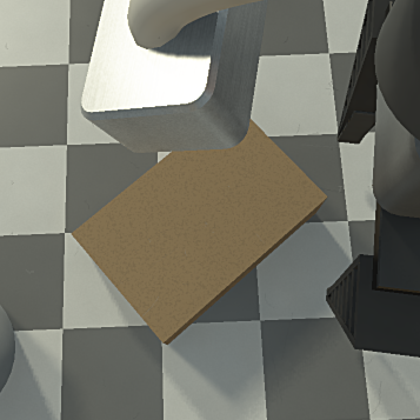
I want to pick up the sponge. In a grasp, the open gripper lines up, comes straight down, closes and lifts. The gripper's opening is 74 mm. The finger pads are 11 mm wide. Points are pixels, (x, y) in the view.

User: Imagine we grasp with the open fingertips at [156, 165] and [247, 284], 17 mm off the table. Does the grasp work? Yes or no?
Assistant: Yes
